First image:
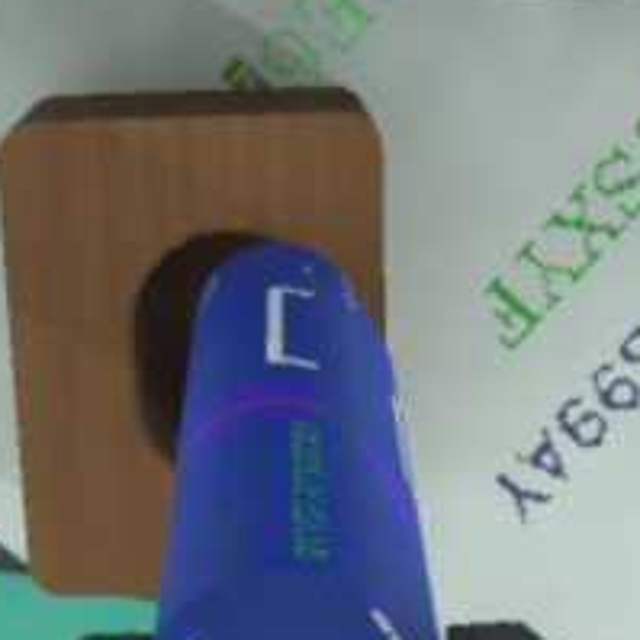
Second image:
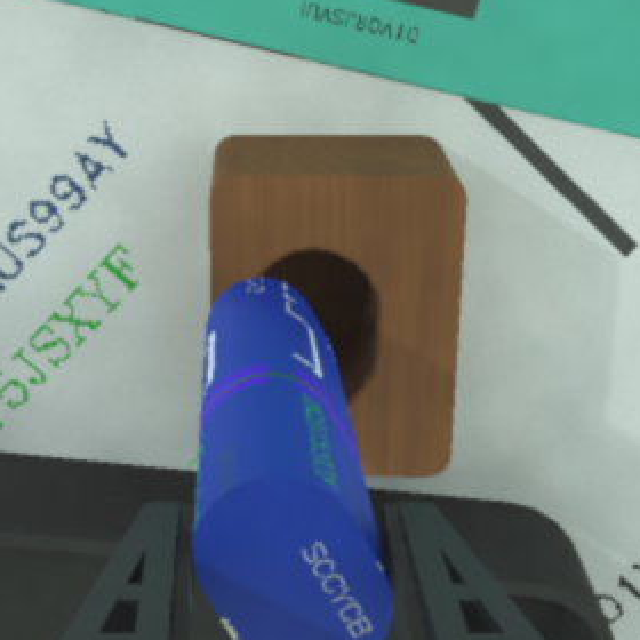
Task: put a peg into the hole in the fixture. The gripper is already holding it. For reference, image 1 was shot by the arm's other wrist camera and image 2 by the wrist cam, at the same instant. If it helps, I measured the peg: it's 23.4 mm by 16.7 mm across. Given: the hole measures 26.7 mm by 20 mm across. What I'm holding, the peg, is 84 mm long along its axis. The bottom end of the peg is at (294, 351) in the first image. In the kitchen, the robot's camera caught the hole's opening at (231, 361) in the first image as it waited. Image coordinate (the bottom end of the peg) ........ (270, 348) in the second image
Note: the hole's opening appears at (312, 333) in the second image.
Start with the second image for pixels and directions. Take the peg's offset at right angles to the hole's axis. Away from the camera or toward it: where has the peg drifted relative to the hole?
Away from it
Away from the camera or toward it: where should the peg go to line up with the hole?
Toward it
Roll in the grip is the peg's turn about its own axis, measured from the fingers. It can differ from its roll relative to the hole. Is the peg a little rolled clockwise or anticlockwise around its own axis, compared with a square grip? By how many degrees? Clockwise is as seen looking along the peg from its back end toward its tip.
Anticlockwise, 30°
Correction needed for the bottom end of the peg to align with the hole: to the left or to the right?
Right
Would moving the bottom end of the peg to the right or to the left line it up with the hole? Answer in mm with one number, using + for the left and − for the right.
-6.7
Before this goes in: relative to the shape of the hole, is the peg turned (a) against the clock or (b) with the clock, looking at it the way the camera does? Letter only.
a
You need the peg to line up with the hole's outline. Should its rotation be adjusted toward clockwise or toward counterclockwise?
It should be adjusted toward clockwise.
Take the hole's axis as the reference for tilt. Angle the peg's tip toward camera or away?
toward
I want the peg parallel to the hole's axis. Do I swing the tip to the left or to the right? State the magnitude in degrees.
Right, 1°
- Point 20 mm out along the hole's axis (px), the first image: (229, 408)
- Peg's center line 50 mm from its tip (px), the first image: (300, 532)
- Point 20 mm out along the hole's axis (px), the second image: (318, 380)
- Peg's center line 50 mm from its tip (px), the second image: (281, 461)
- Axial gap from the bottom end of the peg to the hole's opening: 2.8 mm
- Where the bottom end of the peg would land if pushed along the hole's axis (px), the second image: (270, 342)
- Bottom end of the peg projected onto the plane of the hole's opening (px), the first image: (294, 345)
